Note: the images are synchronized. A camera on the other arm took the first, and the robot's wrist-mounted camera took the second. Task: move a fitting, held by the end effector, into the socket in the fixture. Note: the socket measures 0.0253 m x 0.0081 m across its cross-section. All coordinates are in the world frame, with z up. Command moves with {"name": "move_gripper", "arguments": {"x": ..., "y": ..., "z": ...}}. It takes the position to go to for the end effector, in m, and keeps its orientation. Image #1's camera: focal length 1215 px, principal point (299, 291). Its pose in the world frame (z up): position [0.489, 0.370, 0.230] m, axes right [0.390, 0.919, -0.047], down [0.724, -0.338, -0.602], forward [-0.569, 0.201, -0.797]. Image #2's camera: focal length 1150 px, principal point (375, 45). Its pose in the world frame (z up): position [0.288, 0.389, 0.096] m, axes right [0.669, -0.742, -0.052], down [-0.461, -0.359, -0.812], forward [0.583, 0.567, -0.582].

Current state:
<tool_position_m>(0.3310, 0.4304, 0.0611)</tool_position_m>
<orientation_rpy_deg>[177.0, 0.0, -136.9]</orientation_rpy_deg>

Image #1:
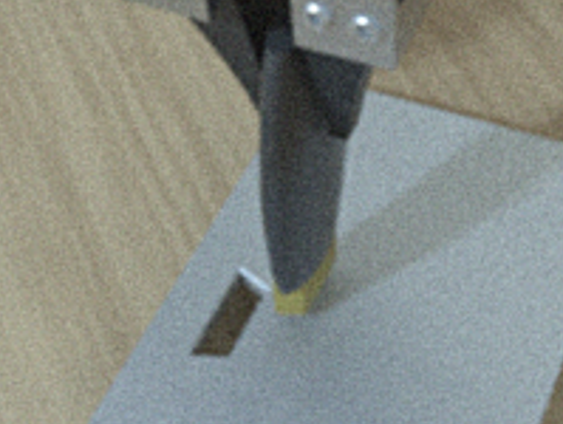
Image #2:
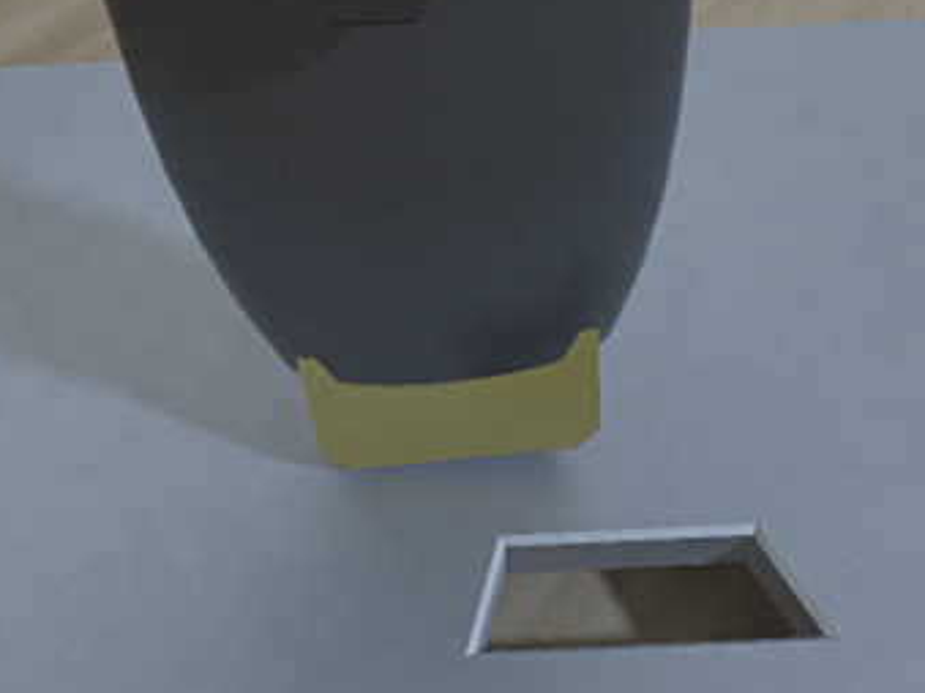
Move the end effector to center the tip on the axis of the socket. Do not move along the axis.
{"name": "move_gripper", "arguments": {"x": 0.3299, "y": 0.4123, "z": 0.0611}}

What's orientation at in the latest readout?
[177.0, 0.0, -136.9]
